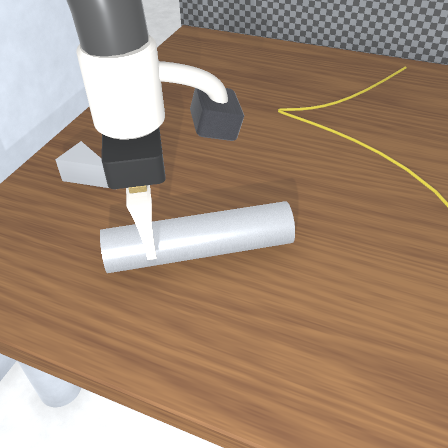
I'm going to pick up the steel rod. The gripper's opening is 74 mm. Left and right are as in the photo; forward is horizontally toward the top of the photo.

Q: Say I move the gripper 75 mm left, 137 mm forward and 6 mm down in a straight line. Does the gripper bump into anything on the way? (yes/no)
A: yes
